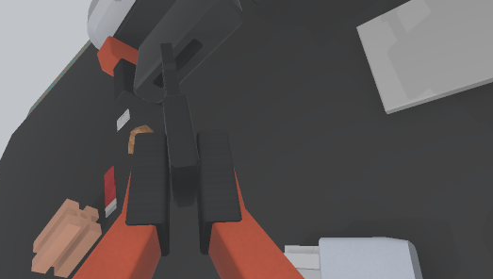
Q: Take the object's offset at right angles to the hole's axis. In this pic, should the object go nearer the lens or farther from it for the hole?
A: Farther

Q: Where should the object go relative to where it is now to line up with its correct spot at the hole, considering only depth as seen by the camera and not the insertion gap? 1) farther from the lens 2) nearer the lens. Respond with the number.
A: 1

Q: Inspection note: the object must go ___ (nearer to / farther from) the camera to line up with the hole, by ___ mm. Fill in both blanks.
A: Farther from, 1 mm

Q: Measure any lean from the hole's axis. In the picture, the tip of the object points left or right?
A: left

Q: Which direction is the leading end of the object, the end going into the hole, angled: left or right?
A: left

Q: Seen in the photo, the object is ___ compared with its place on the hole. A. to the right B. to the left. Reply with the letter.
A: B

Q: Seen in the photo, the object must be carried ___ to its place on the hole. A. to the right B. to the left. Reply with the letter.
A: A

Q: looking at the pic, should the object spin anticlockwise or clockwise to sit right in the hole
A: clockwise

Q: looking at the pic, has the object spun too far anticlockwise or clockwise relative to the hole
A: anticlockwise

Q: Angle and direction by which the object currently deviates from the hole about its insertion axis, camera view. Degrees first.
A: 39° counterclockwise

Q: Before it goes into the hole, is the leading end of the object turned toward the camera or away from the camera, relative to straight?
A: toward

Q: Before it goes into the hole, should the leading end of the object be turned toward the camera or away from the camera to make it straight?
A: away
